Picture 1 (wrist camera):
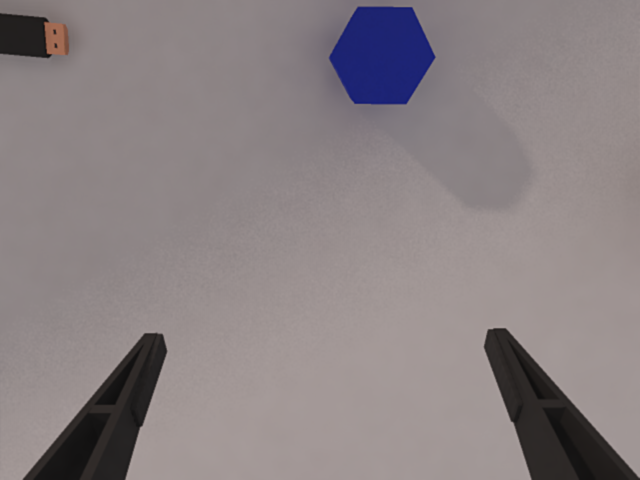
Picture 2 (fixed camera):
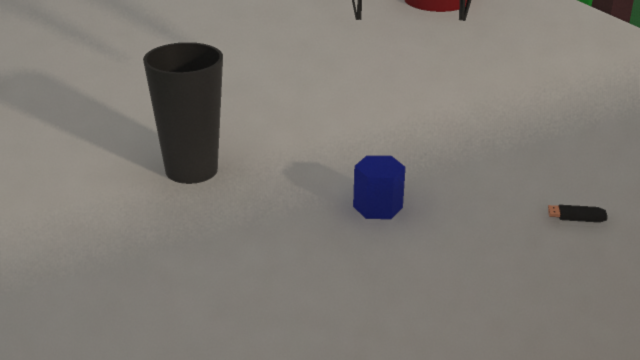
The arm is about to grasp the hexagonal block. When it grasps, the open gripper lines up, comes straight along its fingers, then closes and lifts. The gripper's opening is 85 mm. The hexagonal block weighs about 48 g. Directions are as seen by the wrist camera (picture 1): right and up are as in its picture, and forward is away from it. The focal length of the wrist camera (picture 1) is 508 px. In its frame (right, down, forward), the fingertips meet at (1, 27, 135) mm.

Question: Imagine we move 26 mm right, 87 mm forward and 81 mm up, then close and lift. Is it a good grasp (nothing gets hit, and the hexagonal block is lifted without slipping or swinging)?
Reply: No.

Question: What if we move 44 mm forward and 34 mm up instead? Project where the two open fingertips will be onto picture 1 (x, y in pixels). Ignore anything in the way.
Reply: (203, 221) and (444, 217)

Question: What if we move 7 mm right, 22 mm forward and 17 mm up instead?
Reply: (209, 274) and (483, 270)
